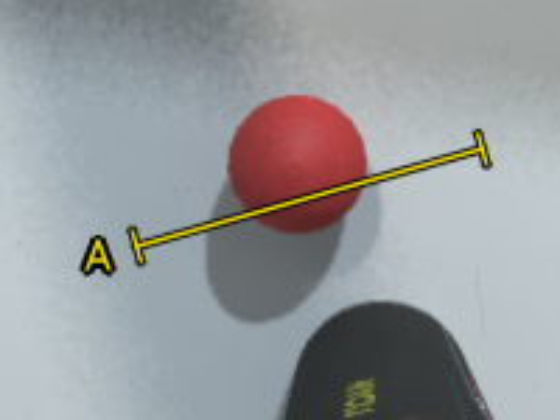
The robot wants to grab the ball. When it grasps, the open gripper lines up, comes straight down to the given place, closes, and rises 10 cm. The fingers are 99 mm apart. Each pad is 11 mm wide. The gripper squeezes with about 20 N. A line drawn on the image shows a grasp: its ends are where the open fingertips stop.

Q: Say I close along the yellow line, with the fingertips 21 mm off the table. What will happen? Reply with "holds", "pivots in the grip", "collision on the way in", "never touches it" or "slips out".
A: holds
